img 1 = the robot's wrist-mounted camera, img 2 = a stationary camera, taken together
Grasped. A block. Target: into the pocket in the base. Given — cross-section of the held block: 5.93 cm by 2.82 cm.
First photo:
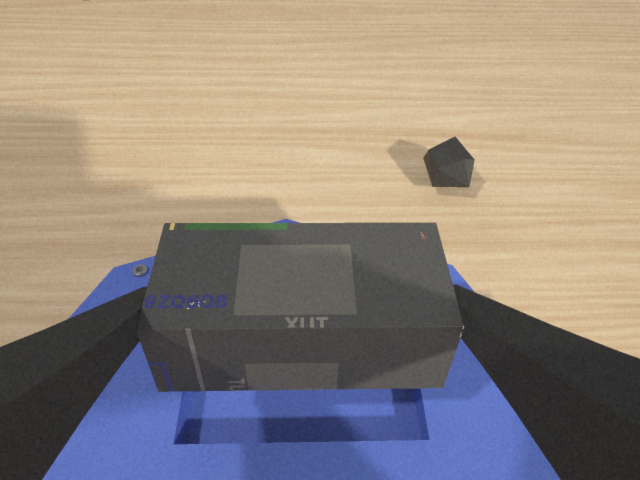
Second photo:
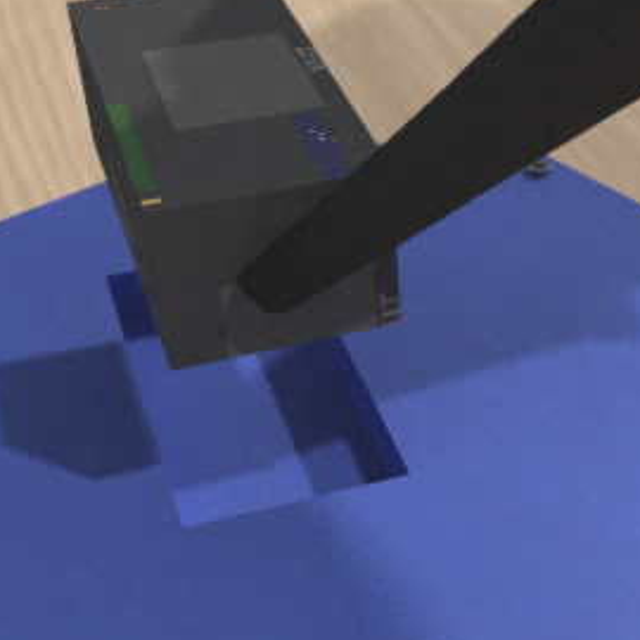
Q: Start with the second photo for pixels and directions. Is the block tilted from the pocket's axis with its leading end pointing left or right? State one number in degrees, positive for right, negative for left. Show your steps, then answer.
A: Leading end at x=233, y=225
20 mm back along its center line: x=215, y=88
If it were straight, that would be at x=217, y=88
The difference has a component of 1.9 px left
At about 8.06 px/mm, that's 1.9 / 8.06 = 0.2 mm
Its back end leans asin(0.2 / 20) = 1° that way, so its leading end points right
=> 1
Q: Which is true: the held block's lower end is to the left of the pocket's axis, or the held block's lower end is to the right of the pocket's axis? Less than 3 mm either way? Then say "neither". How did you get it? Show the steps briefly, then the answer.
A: Leading end at x=233, y=225, pocket at x=245, y=366
Gap along the axis ≈ 23.8 mm
Pushed straight in, it lands at x=250, y=366
Its miss has a component of 5.0 px right
Scale that way ≈ 6.99 px/mm
Offset = 5.0 / 6.99 = 0.7 mm
=> neither
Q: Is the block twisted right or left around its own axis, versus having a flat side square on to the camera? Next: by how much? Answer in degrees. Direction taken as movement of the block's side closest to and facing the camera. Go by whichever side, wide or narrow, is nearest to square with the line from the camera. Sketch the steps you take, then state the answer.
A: Across its leading end, its midline runs from x=128, y=244 to x=334, y=206
Square to the camera, that would run from x=126, y=236 to x=337, y=214
So it's rolled about 9° right
=> 9° right
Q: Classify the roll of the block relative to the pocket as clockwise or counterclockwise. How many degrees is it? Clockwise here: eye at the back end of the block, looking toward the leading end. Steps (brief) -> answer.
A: Across its leading end, its midline runs from x=128, y=244 to x=334, y=206
Matched to the pocket, that would run from x=128, y=244 to x=334, y=206
So it's rolled about 0°
=> 0°
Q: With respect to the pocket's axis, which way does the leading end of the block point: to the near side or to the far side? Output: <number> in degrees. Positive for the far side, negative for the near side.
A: 0
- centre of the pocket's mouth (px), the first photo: x=302, y=385
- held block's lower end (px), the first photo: x=301, y=334
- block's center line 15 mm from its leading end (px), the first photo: x=301, y=291
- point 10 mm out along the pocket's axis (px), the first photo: x=302, y=364
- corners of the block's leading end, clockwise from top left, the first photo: x=180, y=288, x=421, y=286, x=442, y=388, x=158, y=392
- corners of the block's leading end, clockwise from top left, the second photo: x=93, y=142, x=281, y=112, x=400, y=323, x=171, y=371
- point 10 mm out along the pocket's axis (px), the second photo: x=238, y=310
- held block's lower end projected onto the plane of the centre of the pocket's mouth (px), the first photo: x=302, y=387
